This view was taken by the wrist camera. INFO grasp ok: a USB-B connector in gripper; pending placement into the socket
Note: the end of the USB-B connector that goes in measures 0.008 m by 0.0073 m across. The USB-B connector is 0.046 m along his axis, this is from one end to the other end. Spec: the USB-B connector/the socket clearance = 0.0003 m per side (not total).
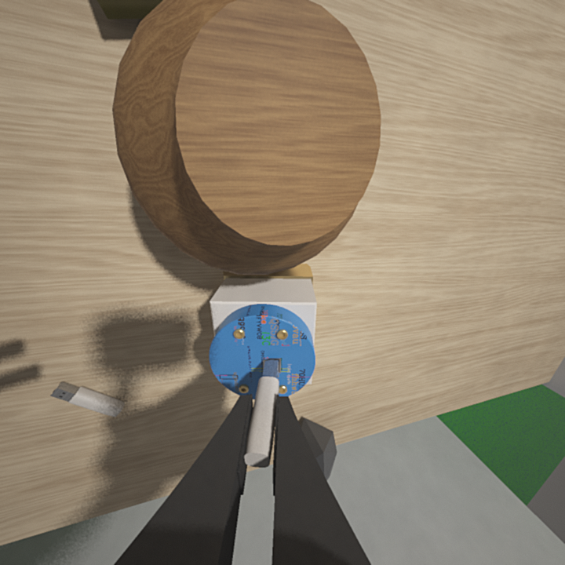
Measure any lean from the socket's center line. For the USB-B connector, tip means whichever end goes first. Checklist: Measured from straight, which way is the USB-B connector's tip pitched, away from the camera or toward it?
The tip is pitched 5° toward the camera.
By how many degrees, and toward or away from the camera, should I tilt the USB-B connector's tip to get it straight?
5 degrees, away from the camera.
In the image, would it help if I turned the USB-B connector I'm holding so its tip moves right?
No
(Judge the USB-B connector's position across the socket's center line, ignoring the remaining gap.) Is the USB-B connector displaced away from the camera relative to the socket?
No
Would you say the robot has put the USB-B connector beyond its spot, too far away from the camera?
No
